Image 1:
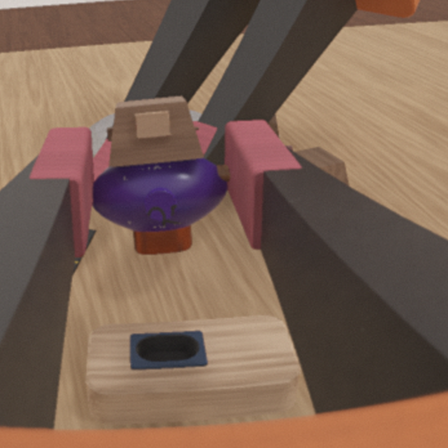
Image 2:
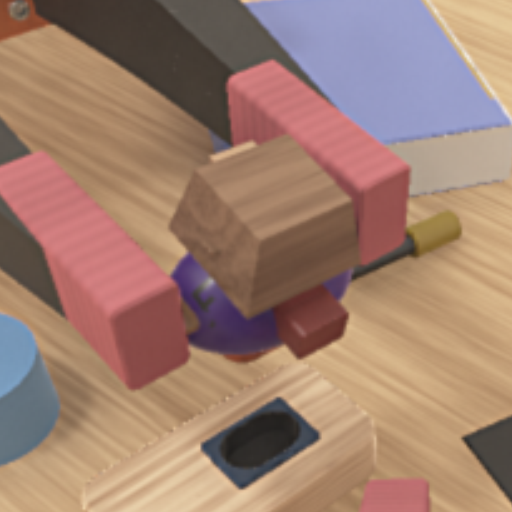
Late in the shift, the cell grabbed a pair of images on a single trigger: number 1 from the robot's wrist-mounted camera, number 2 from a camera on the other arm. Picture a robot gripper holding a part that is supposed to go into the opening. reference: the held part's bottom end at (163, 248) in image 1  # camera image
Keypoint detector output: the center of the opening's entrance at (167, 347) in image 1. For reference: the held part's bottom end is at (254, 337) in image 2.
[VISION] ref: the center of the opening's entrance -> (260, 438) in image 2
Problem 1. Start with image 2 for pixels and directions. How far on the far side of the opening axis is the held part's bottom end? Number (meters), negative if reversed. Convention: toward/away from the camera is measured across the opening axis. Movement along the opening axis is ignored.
-0.0021

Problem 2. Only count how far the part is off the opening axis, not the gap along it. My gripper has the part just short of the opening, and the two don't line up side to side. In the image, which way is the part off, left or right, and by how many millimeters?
Right, 1.8 mm

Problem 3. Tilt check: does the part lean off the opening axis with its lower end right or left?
left

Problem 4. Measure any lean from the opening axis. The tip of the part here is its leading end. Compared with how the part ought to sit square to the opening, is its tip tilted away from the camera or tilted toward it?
Away from the camera

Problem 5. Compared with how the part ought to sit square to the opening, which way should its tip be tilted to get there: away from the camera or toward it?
Toward it

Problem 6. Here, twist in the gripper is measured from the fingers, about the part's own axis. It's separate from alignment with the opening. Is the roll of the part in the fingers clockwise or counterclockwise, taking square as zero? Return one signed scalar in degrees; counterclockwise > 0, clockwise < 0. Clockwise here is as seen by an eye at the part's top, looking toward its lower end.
0

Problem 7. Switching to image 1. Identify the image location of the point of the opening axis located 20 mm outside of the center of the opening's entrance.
(167, 288)

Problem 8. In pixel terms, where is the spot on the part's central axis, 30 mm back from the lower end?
(152, 130)

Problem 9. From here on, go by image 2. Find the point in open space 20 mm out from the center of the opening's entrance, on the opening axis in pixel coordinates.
(249, 371)

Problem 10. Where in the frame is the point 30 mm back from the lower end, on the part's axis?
(270, 218)

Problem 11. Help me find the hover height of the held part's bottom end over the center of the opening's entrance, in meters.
0.0305 m

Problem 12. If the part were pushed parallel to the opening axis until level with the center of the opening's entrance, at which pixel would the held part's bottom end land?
(270, 445)

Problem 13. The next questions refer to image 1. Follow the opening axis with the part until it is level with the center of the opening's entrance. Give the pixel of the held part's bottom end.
(164, 341)
